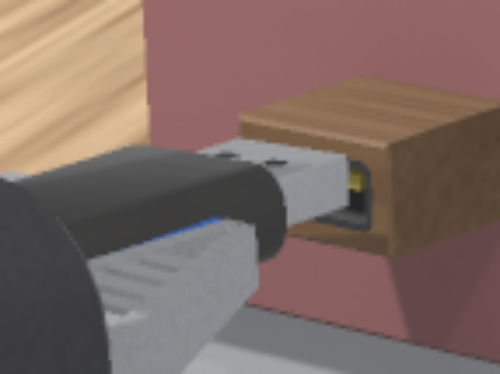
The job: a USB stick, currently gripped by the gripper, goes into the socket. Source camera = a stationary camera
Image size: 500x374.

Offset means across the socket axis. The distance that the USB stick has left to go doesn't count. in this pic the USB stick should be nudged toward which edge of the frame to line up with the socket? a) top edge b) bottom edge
b

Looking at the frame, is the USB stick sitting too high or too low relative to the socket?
Too high

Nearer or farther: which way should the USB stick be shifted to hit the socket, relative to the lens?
Farther

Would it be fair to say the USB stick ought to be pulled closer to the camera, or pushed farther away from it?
pushed

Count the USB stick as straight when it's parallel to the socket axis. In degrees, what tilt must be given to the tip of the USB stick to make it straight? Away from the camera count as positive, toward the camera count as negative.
-4.9°

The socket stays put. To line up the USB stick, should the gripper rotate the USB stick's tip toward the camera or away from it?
Rotate the tip 4.9° toward the camera.
